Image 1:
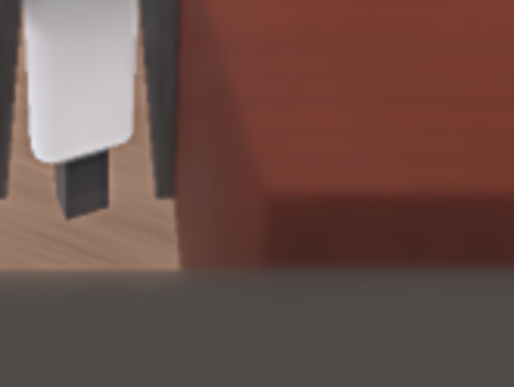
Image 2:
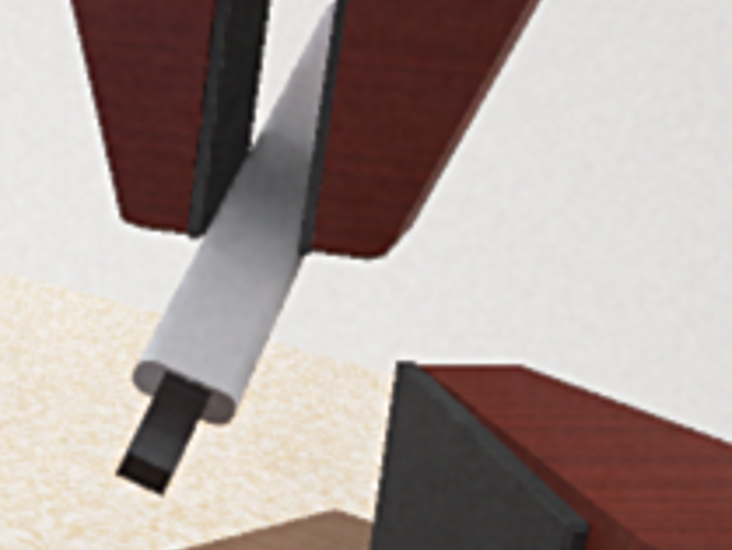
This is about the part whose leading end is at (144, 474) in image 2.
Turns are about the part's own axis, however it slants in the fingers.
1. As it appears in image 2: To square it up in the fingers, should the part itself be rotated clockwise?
No
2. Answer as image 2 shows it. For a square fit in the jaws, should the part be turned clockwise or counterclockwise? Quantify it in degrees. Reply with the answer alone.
19° counterclockwise
